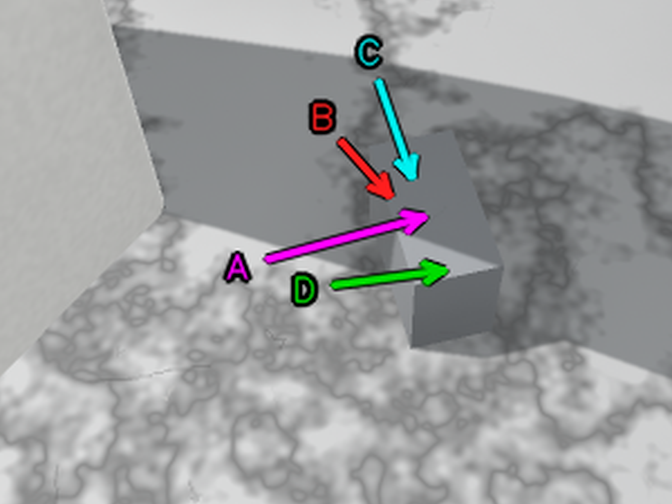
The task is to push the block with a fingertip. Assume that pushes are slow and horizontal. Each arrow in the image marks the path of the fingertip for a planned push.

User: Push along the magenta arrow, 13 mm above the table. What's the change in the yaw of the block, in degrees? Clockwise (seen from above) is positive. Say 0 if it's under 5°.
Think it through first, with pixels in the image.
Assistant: The push goes from (268, 259) to (422, 217).
In the image, it goes mostly right.
The center of mass is at (431, 239). Projected to the push's height, it's at (430, 244).
The push's line passes above the center of mass.
Pushing right, above the center of mass, turns it clockwise.
Answer: 46
